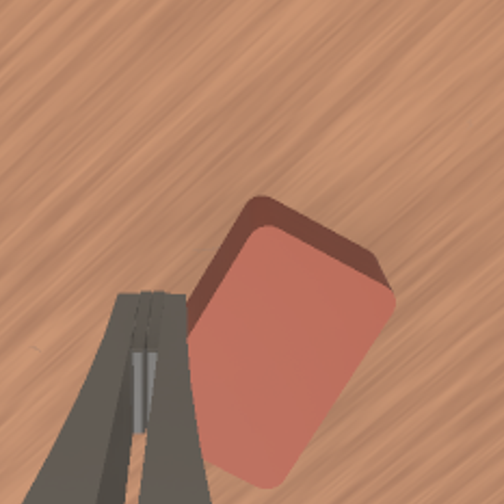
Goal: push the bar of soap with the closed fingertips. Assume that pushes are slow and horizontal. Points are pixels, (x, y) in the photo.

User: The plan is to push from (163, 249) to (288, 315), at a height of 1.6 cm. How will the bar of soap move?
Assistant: It slides, and turns clockwise by about 30° (seen from above).
